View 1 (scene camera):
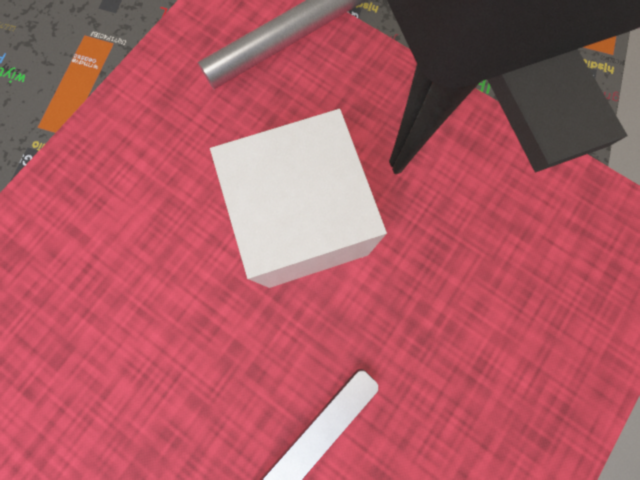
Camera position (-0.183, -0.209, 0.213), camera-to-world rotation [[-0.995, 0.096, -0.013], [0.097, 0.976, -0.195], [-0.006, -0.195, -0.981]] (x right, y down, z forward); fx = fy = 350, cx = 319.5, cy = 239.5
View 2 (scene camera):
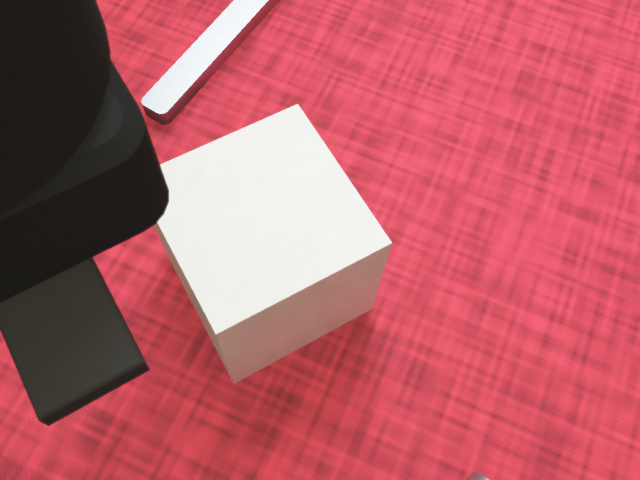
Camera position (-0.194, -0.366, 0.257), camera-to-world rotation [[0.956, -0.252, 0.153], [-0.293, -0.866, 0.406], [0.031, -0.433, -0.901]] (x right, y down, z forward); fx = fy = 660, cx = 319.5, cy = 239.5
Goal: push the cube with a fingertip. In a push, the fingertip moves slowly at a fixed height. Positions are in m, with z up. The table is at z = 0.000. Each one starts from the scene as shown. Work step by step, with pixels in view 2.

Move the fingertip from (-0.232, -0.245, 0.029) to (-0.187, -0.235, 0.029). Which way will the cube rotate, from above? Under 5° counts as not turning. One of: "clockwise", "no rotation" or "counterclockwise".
Center of mass: (264, 249)
Path: (111, 249) to (221, 197)
Looking along the push, its line passes 0.029 m left of the center of mass.
Pushing on the left turns it clockwise.
Answer: clockwise

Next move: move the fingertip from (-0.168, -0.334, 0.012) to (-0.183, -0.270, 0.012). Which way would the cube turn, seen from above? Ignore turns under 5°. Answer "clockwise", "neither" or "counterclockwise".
Center of mass: (264, 249)
Path: (340, 440) to (255, 290)
Looking along the push, its line passes 0.008 m left of the center of mass.
Pushing on the left turns it clockwise.
Answer: clockwise

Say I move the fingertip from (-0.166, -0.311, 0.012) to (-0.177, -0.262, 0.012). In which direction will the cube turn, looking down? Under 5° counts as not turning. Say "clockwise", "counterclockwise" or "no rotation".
Center of mass: (264, 249)
Path: (328, 376) to (266, 269)
The line of the push goes through the center of mass.
That leaves almost no lever to turn it.
Answer: no rotation
